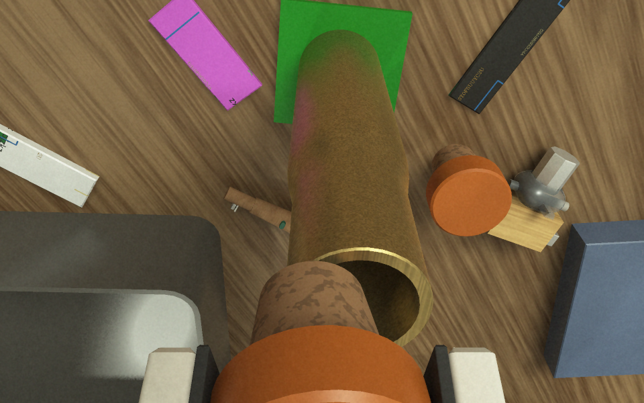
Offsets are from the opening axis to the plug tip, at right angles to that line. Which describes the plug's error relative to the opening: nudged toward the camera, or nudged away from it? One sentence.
It's nudged toward the camera.
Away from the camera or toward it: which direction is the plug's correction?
Away from the camera.
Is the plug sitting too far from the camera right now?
No
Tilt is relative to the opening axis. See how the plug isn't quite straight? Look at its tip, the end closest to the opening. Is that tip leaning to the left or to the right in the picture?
Left
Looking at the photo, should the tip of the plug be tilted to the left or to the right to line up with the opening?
To the right.
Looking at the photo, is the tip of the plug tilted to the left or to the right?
To the left.
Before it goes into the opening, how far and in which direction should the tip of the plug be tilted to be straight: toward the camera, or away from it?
2° toward the camera
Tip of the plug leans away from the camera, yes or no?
Yes
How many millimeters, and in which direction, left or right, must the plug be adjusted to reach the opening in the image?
9 mm, right
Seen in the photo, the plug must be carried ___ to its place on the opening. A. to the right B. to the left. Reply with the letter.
A
